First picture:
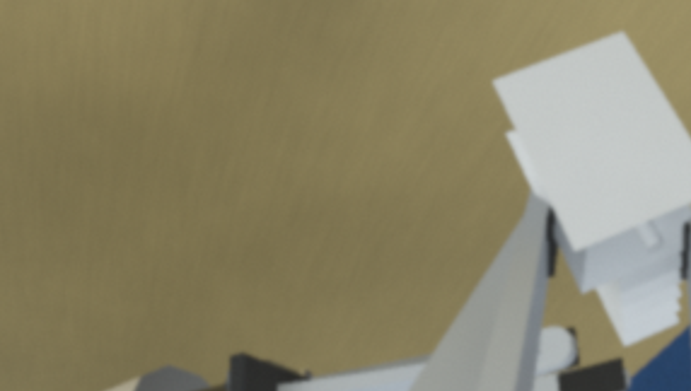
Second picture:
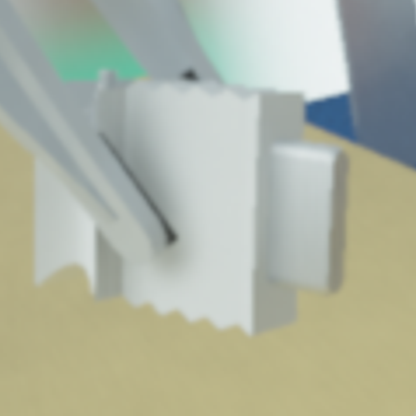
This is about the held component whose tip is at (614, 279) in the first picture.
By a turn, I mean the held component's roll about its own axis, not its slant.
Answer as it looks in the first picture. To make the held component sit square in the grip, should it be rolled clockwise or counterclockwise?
Clockwise
